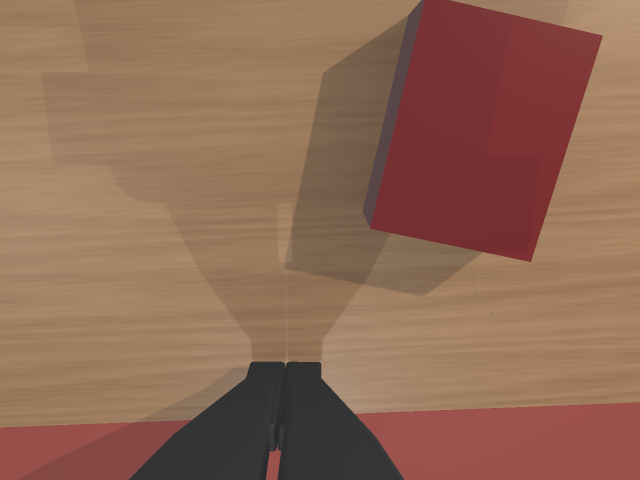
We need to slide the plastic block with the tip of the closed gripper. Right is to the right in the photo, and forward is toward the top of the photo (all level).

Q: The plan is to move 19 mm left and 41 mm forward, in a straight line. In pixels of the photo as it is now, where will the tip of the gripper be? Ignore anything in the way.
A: (216, 236)

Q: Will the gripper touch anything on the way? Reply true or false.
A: false

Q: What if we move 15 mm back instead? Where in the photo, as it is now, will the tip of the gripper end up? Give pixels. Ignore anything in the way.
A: (286, 419)

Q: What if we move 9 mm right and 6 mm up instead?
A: (317, 383)
